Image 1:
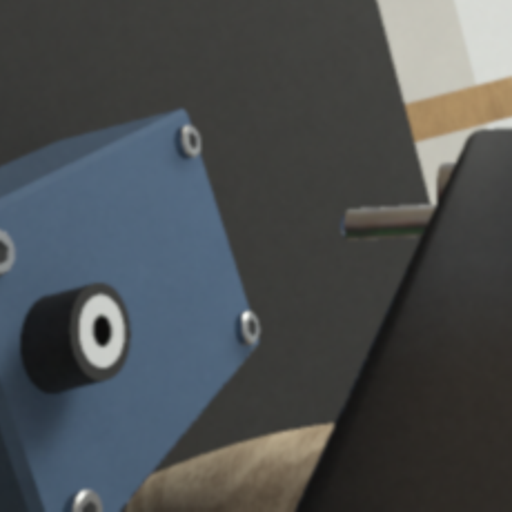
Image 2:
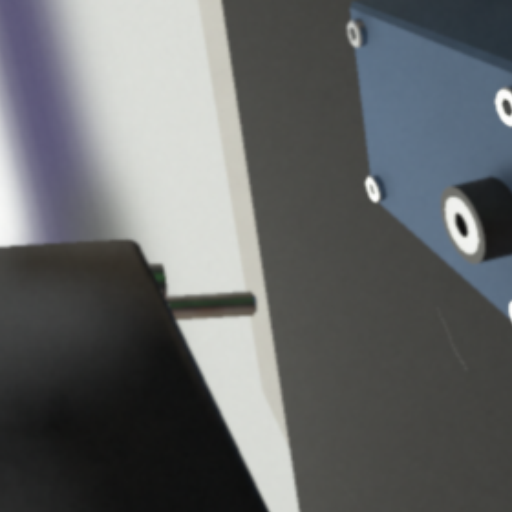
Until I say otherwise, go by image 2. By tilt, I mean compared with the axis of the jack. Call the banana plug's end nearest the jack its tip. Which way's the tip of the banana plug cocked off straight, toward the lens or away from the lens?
Away

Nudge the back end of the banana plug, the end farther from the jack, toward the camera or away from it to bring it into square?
Away from it

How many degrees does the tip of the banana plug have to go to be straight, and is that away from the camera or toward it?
6°, toward the camera

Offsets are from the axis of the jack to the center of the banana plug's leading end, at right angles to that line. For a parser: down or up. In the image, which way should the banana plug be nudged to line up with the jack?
up

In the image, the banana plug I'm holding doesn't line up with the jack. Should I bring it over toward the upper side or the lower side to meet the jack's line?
upper

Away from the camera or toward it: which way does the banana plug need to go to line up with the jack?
toward

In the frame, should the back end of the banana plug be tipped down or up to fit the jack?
down

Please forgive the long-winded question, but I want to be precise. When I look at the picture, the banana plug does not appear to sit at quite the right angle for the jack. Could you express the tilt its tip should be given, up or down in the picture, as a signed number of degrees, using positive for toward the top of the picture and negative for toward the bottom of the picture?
+10°

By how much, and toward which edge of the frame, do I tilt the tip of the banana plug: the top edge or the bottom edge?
10° toward the top edge
